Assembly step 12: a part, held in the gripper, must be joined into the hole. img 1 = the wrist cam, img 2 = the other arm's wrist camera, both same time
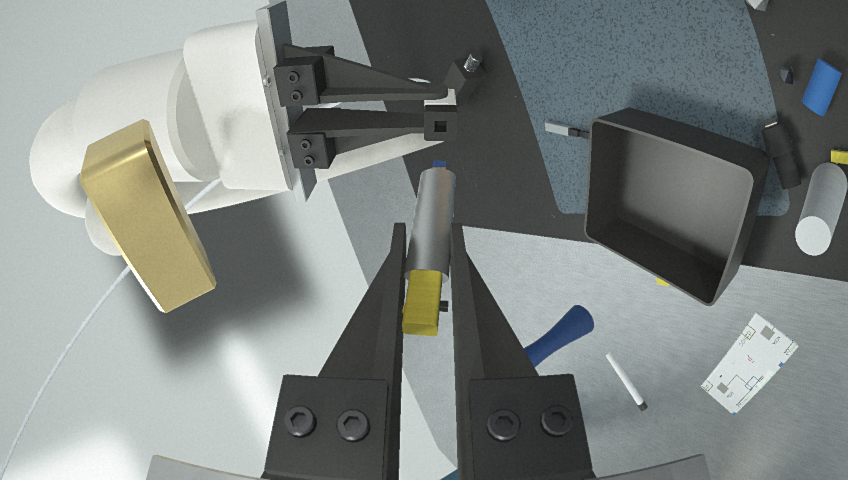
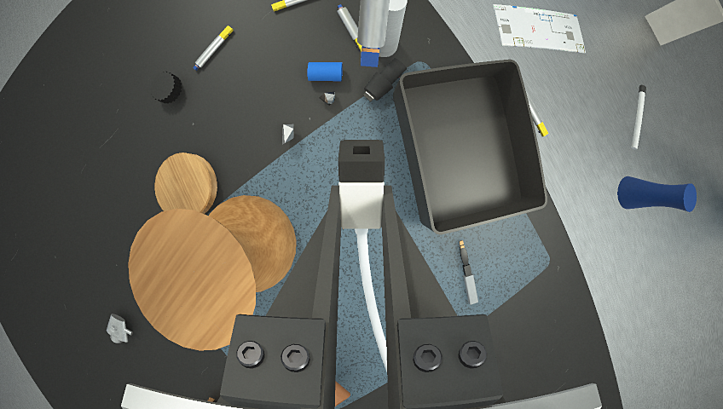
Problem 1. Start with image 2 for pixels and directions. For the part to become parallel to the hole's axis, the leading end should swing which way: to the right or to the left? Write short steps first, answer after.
Leading end at (368, 63)
10 mm back along its center line: (372, 24)
If it were straight, that would be at (369, 23)
The difference has a component of 3.4 px to the right
At about 4.4 px/mm, that's 3.4 / 4.4 = 0.8 mm
Its tail end leans asin(0.8 / 10) = 5° that way, so its leading end points to the left
Final answer: right

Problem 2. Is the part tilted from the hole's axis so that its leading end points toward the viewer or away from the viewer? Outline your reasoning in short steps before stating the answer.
Leading end at (368, 63)
10 mm back along its center line: (372, 24)
If it were straight, that would be at (369, 23)
The difference has a component of 0.4 px toward the viewer
At about 0.54 px/mm, that's 0.4 / 0.54 = 0.7 mm
Its tail end leans asin(0.7 / 10) = 4° that way, so its leading end points away from the viewer
Final answer: away
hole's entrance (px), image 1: (440, 126)
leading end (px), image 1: (439, 165)
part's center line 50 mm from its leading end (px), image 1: (424, 295)
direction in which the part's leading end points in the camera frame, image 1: [0.10, -0.74, 0.67]
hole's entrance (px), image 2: (361, 150)
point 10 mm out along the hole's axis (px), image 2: (361, 116)
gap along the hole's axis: 24.2 mm
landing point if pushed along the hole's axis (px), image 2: (368, 151)
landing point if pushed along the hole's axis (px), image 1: (438, 130)
